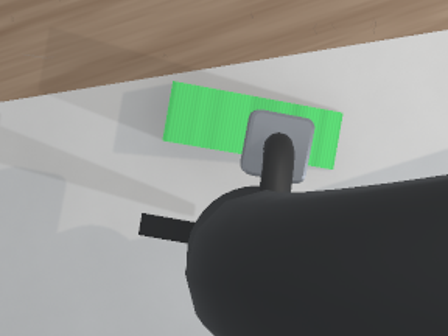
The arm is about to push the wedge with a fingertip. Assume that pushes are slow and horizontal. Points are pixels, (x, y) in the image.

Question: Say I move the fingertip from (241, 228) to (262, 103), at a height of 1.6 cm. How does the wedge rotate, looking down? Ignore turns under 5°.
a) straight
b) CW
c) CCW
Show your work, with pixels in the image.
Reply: In the image, it goes mostly up.
The center of mass is at (229, 122).
The push's line passes right of the center of mass.
Pushing up, right of the center of mass, turns it counterclockwise.
Answer: c
